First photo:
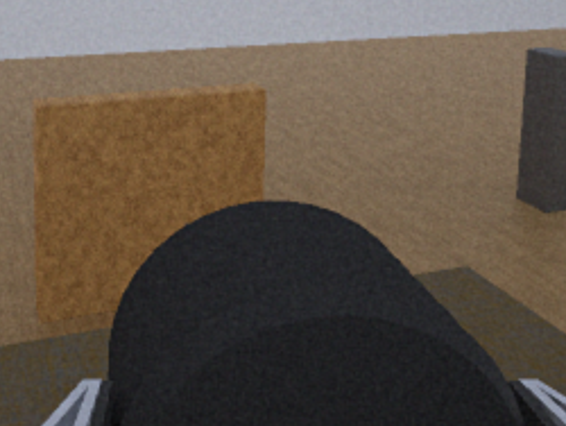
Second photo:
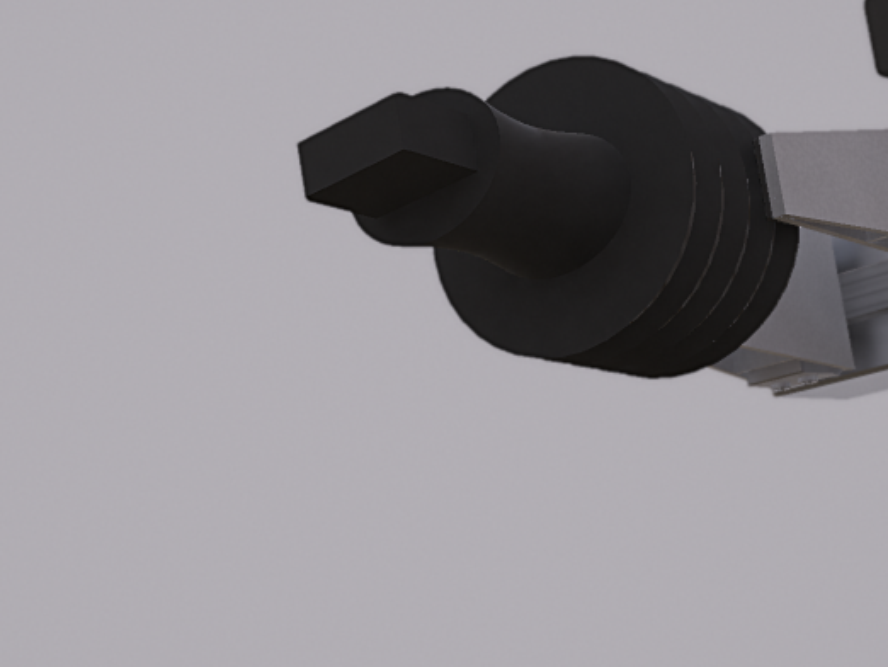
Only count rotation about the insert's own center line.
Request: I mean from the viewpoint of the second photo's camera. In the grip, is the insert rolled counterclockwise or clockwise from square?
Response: counterclockwise
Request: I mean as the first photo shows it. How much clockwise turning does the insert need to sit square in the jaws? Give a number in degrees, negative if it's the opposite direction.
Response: -5
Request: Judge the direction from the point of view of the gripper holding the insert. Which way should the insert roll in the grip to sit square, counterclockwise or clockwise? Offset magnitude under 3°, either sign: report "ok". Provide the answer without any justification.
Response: counterclockwise
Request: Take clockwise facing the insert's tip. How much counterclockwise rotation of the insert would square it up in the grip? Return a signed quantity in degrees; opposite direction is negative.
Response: -5
